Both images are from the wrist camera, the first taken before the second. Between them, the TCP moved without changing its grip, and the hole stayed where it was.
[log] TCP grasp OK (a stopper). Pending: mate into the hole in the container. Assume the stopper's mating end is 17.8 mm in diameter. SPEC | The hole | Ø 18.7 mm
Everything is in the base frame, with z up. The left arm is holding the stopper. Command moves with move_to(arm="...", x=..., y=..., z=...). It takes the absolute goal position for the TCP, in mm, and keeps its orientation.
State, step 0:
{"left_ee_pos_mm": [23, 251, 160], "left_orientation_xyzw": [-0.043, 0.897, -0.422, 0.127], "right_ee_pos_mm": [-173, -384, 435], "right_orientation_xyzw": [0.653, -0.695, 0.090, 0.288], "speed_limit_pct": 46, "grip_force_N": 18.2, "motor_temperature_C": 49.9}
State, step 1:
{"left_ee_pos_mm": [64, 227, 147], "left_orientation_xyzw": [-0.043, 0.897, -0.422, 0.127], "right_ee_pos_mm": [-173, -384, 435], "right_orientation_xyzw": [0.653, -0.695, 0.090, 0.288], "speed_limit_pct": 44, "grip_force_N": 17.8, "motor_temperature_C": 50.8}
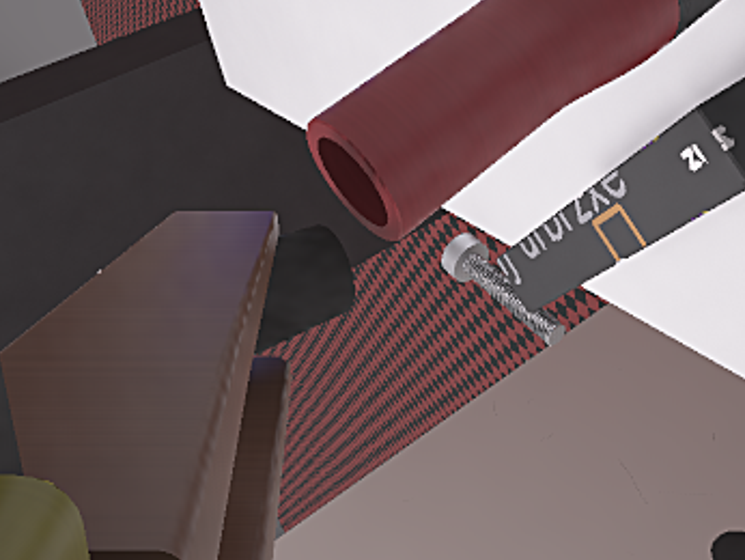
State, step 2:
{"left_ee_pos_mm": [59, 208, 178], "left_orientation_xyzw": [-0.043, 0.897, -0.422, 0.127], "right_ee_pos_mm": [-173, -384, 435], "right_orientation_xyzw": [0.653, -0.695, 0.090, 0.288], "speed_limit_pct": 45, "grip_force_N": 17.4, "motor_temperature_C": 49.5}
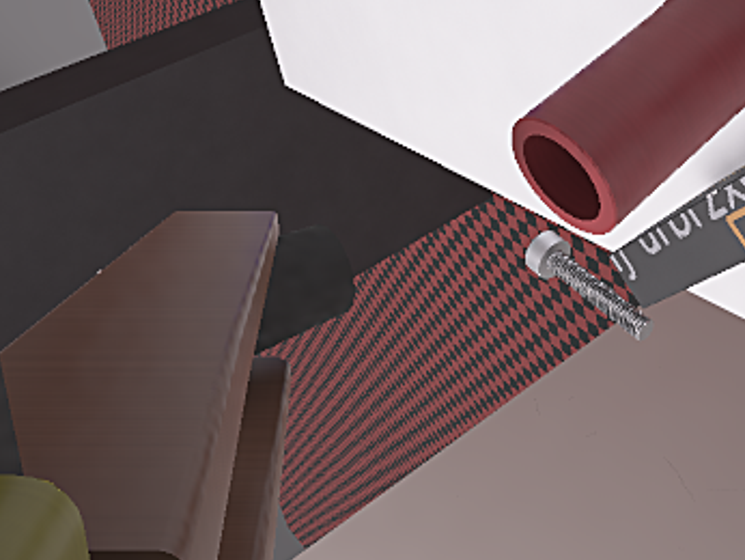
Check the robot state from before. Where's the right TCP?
[-173, -384, 435]
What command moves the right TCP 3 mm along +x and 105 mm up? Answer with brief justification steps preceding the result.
Now at [-173, -384, 435]
Move by [3, 0, 105]
x: -173 + 3 = -170
y: -384 + 0 = -384
z: 435 + 105 = 540
So: move_to(arm="right", x=-170, y=-384, z=540)
